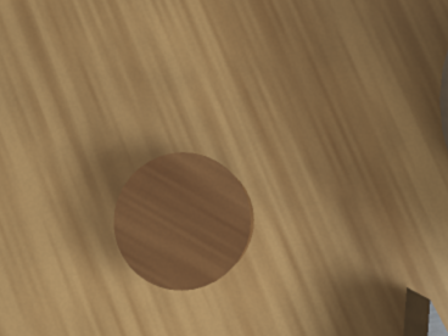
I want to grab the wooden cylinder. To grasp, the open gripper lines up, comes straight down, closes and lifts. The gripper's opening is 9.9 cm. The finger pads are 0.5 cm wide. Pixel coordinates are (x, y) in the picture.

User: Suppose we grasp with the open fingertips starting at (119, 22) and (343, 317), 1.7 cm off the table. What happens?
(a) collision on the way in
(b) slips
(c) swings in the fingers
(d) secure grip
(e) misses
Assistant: b
